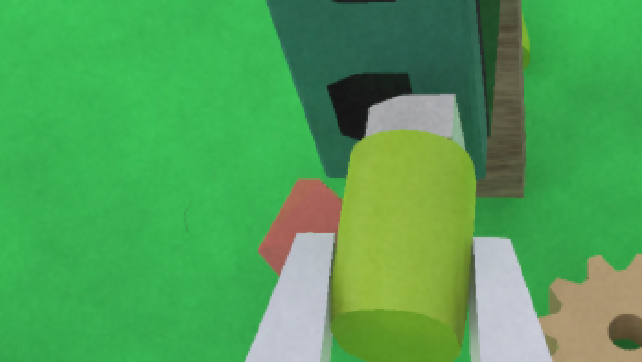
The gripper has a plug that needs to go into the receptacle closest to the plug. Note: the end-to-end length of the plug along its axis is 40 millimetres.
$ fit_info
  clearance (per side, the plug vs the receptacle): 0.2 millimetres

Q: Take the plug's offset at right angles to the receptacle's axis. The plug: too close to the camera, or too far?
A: Too close
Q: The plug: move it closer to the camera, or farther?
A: Farther
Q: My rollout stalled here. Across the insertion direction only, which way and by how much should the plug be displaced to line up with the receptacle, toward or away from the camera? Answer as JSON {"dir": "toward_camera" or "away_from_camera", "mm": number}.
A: {"dir": "away_from_camera", "mm": 7}
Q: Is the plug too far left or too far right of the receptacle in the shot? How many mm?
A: Right, 8 mm
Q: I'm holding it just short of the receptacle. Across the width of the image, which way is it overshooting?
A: To the right.
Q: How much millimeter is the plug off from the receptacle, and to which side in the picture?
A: 8 mm to the right
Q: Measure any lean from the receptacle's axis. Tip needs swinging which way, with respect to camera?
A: Away from the camera.
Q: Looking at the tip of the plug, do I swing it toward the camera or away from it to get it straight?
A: Away
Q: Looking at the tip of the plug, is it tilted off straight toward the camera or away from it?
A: Toward
